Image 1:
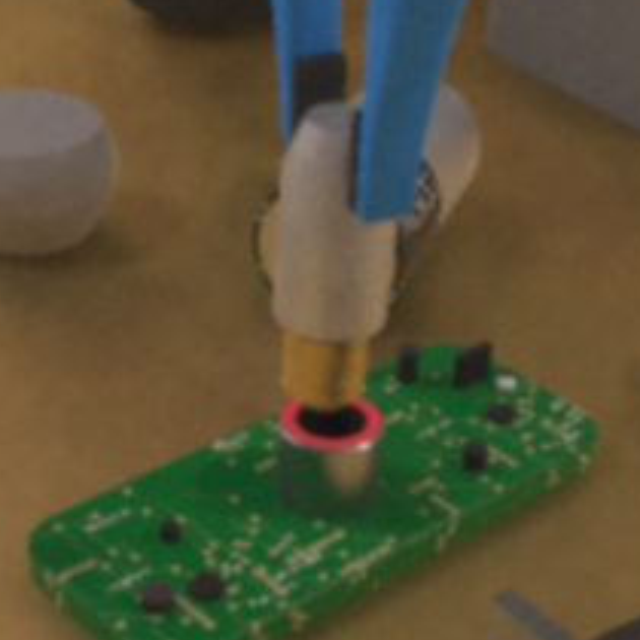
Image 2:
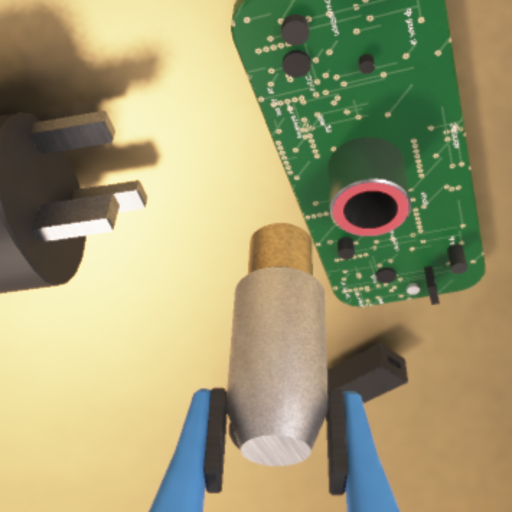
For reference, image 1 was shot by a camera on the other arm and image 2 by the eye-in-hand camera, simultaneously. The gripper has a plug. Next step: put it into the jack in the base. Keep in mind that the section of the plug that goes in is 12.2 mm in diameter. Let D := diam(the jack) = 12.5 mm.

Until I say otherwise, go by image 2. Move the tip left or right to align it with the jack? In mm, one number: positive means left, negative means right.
-19.1
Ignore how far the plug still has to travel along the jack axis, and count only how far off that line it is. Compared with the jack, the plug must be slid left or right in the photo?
Right
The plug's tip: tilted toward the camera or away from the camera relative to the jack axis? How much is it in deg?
toward, 1°
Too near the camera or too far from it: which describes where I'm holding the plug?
Too near the camera.
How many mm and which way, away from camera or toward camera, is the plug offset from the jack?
14.1 mm toward the camera.
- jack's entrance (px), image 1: x=331, y=419
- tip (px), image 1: x=321, y=394
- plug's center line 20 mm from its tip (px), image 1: x=332, y=275
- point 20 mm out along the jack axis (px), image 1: x=338, y=316
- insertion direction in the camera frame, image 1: [-0.03, 0.79, 0.62]
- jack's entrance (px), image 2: x=370, y=210
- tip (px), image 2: x=281, y=237
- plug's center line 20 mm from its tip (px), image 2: x=279, y=322
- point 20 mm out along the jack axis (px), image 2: x=377, y=278
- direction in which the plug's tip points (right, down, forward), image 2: [0.02, -0.72, 0.70]
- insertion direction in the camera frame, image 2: [0.01, -0.70, 0.71]
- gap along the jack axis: 20.1 mm
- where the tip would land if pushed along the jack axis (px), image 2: x=282, y=168
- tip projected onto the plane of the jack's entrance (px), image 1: x=315, y=501
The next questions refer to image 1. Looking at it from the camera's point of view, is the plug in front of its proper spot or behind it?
front
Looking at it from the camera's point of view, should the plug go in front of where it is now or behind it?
behind
